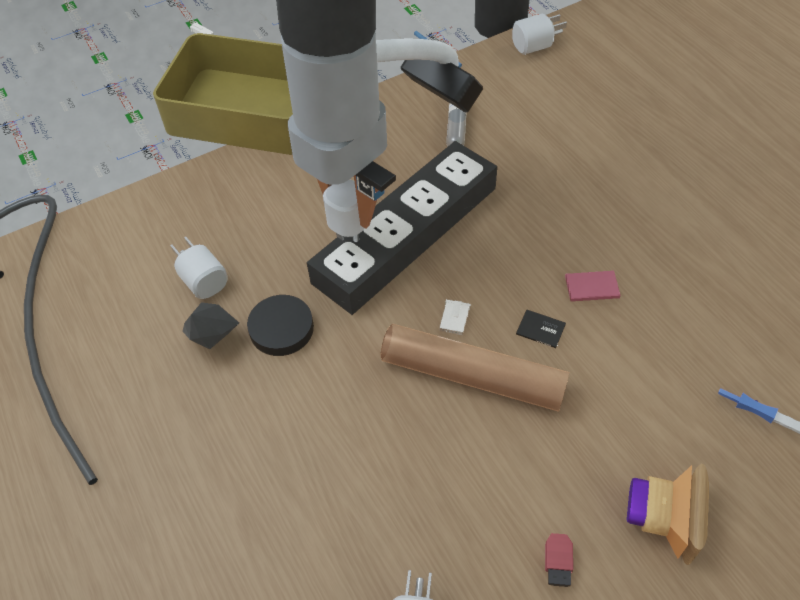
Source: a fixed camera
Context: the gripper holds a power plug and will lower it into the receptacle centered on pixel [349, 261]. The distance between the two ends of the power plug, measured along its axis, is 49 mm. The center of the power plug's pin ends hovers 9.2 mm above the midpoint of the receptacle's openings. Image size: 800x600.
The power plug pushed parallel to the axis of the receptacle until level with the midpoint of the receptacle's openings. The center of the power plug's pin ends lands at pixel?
[351, 243]
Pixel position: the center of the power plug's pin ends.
[350, 236]
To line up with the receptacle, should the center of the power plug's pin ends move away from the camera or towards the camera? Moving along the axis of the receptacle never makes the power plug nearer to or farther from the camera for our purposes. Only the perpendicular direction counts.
Towards
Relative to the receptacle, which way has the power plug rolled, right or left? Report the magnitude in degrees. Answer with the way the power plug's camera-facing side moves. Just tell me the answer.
Right, 4°
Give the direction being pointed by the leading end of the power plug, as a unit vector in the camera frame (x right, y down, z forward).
[0.03, 0.58, 0.81]
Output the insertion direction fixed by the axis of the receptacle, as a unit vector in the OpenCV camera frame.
[0.03, 0.58, 0.81]
